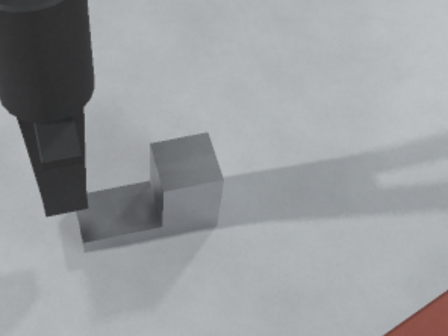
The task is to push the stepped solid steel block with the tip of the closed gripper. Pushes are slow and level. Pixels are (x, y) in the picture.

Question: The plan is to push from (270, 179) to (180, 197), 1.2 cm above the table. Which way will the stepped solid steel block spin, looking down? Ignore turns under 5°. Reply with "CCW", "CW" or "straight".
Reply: straight
